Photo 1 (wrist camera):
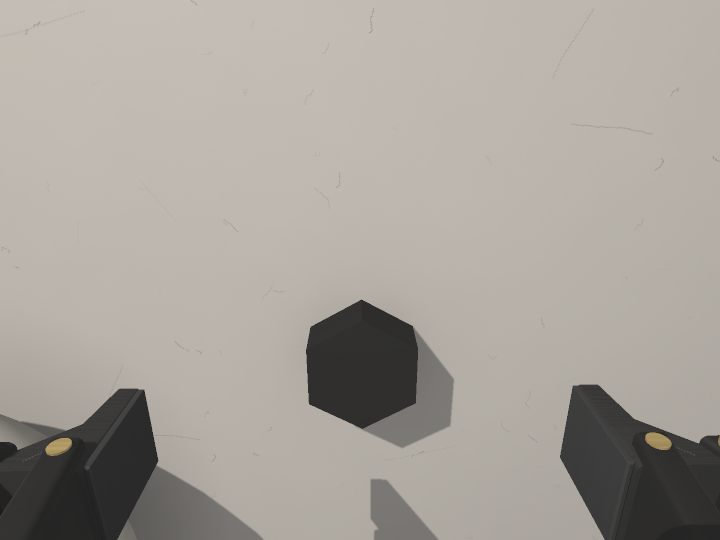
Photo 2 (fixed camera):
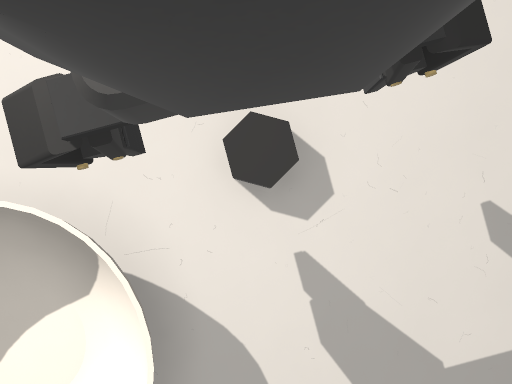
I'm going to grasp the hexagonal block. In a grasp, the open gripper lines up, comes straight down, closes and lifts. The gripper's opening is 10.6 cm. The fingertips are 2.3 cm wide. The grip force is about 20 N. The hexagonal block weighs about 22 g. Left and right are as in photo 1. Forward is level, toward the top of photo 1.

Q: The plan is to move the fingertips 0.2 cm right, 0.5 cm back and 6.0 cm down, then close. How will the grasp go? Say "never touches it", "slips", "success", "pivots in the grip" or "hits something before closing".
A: success

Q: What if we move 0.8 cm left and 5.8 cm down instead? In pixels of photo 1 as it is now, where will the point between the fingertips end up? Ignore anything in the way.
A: [338, 320]

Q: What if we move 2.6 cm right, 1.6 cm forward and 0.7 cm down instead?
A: [458, 356]

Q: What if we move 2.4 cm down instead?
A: [358, 372]

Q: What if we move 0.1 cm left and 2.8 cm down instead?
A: [354, 363]
